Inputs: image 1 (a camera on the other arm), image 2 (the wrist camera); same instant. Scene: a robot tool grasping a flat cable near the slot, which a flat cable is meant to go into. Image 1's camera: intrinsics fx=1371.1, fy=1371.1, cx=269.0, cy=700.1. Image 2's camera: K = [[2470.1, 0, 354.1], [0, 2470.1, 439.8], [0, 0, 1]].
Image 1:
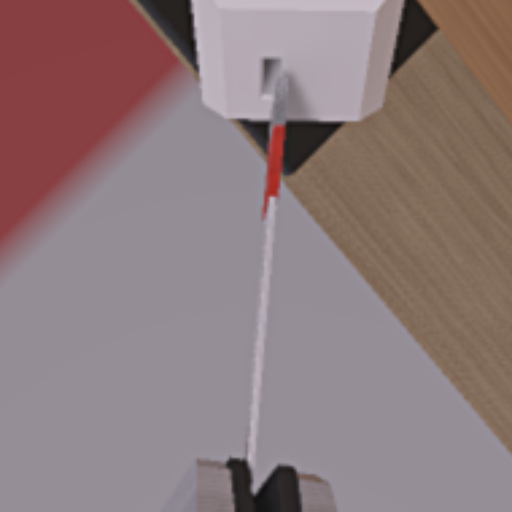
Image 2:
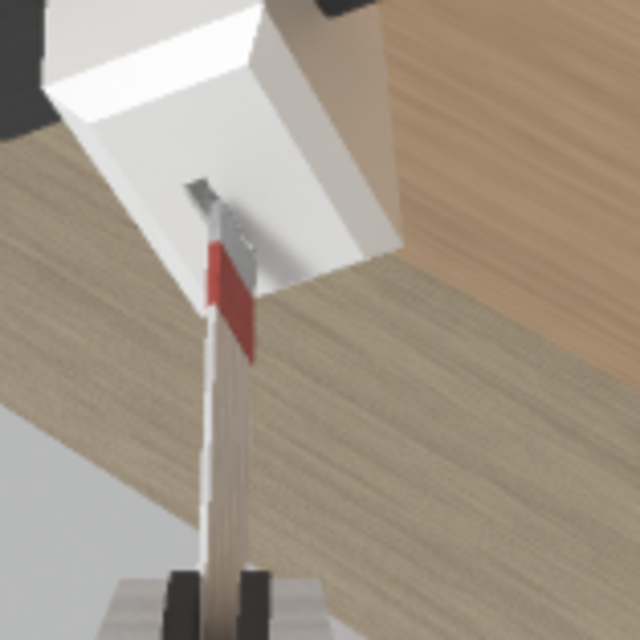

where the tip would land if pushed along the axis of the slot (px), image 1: (280, 85)
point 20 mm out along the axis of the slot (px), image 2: (224, 422)
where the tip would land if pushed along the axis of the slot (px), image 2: (232, 225)

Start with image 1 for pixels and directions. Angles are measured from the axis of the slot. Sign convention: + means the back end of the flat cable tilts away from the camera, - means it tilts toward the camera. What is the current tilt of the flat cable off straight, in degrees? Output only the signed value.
+2

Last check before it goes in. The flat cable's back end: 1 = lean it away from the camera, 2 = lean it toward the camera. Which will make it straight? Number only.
2
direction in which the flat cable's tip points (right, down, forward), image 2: [-0.01, -0.78, 0.62]
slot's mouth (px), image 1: (272, 79)
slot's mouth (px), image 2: (218, 219)
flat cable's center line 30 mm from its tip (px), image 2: (223, 568)
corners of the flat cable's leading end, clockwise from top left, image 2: (209, 202), (221, 199), (256, 261), (244, 264)
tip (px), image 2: (233, 232)
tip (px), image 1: (279, 93)
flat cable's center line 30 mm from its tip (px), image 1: (251, 438)

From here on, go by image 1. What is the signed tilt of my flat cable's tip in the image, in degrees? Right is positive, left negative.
4°

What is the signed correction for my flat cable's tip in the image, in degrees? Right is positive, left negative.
-4°
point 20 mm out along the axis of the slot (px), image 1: (268, 311)

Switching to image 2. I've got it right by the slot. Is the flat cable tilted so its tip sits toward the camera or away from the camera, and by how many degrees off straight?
Tip toward the camera, 3°
